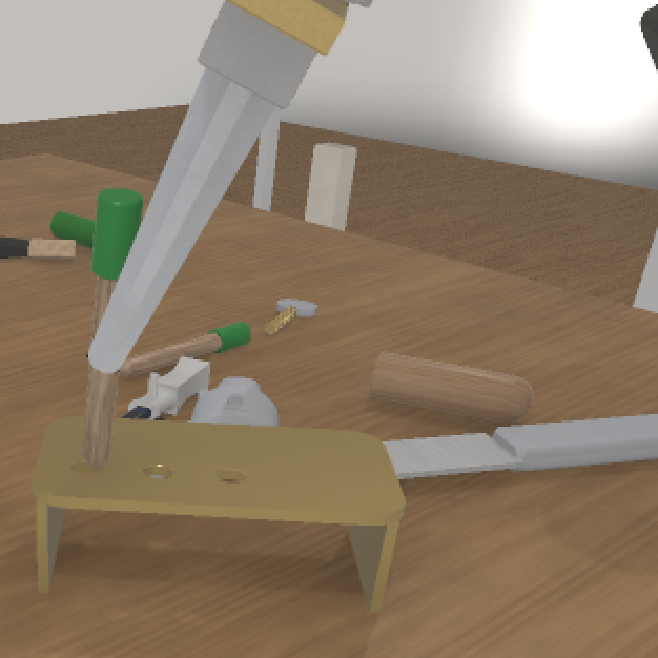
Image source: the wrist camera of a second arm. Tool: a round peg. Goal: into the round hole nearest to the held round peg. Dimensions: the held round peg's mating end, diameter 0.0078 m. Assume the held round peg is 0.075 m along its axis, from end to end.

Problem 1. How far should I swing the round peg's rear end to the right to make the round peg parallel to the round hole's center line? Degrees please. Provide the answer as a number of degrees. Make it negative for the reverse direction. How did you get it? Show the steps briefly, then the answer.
Tip at (95, 463)
50 mm back along its center line: (110, 296)
If it were straight, that would be at (99, 287)
The difference has a component of 11.8 px to the right
At about 3.96 px/mm, that's 11.8 / 3.96 = 3.0 mm
Its rear end leans asin(3.0 / 50) = 3° that way, so its tip points to the left
So: -3

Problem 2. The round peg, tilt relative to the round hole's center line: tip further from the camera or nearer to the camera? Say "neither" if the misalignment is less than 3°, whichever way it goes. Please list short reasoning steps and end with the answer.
If it were straight, the round peg would be seen about 63° from end-on
It's seen about 57° from end-on
Its rear end leans 63 - 57 = 6° nearer to the camera, so its tip points further from the camera
So: further
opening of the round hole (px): (86, 467)
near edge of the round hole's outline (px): (86, 473)
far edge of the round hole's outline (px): (86, 460)
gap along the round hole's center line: 0.6 mm
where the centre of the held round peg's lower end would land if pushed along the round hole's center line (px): (94, 465)
